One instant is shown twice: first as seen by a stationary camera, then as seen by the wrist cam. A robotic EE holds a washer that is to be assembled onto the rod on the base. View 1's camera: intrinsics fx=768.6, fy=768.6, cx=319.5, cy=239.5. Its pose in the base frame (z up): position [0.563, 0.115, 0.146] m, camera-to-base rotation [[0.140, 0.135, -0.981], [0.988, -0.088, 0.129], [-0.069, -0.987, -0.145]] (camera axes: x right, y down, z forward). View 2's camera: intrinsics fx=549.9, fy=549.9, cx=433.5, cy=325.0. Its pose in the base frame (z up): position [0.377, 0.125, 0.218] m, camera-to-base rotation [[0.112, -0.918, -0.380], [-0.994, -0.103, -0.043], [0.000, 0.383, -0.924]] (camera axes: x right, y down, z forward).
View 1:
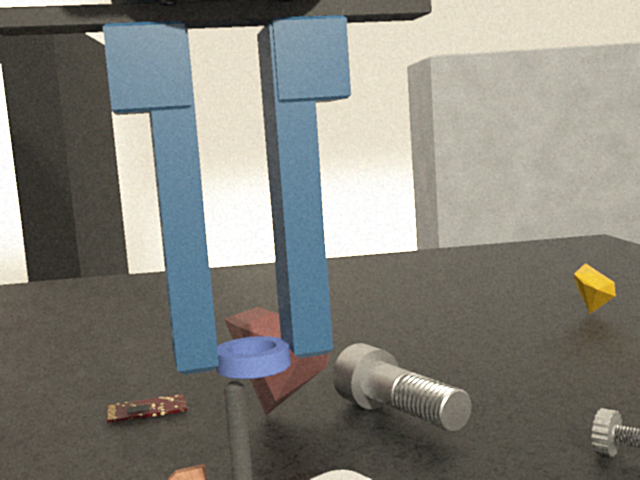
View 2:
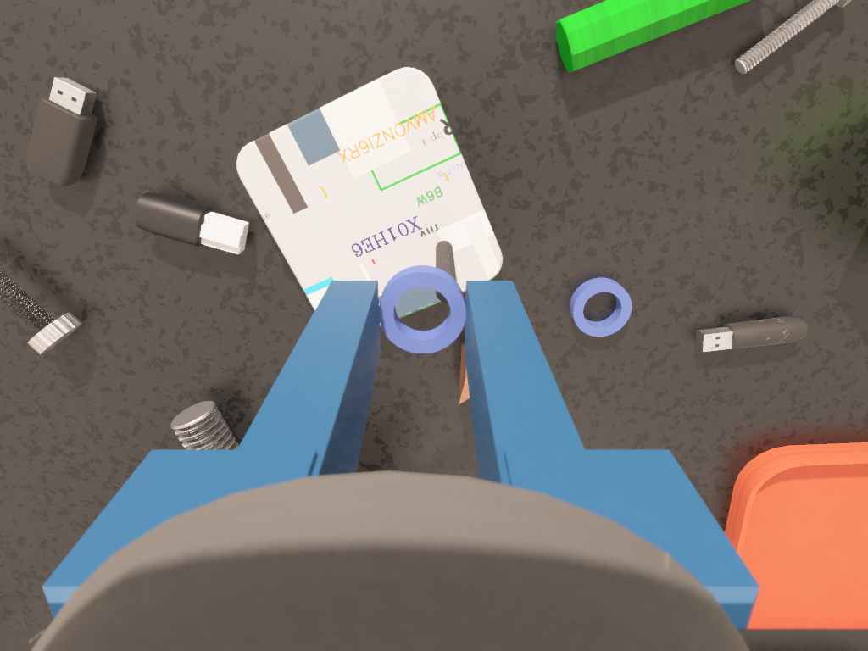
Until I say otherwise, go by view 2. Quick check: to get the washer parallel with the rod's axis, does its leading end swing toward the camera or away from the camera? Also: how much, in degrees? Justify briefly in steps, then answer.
Leading end at (422, 305)
10 mm back along its center line: (421, 318)
If it were straight, that would be at (421, 318)
The difference has a component of 0.0 px toward the camera
At about 3.47 px/mm, that's 0.0 / 3.47 = 0.0 mm
Its back end leans asin(0.0 / 10) = 0° that way
=> 0°
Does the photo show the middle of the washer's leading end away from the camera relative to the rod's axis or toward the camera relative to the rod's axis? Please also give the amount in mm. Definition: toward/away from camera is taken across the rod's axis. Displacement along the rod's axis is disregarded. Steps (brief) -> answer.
View 2: leading end at (422, 305), rod at (447, 294)
View 1: leading end at (253, 366), rod at (233, 382)
Let g be the gap along the axis, d the offset away from view 2's camera, and s the offset to the right in view 2
s ≈ -7.0 mm
In view 2 it looks 2.6 mm out along the axis: 0.33 g + 0.94 d + 0.06 s = 2.6
In view 1 it looks 4.2 mm out along the axis: 0.95 g + 0.31 d - 0.04 s = 4.2
Solving: g = 3.5 mm, d = 2.0 mm
=> Away, 2.0 mm
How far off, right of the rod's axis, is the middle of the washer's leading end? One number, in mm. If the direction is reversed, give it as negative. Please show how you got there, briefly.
Leading end at (422, 305), rod at (447, 294)
Gap along the axis ≈ 3.5 mm
Pushed straight on, it lands at (422, 301)
Its miss has a component of 24.3 px left
Scale that way ≈ 3.45 px/mm
Offset = 24.3 / 3.45 = 7.0 mm
=> -7.0
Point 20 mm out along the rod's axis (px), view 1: (228, 321)
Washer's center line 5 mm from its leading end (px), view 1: (252, 351)
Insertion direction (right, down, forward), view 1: [0.07, 0.99, 0.15]
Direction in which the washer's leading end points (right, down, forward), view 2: [0.00, -0.38, 0.92]
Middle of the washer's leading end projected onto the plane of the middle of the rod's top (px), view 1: (254, 377)
